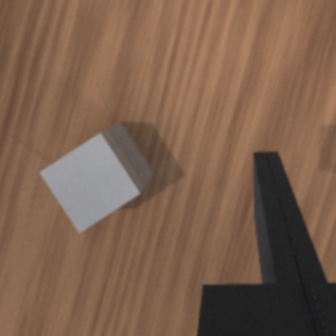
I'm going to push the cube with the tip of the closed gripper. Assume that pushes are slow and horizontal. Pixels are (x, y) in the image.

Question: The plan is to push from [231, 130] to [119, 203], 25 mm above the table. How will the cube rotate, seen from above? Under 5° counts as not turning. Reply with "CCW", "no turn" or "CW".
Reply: CW
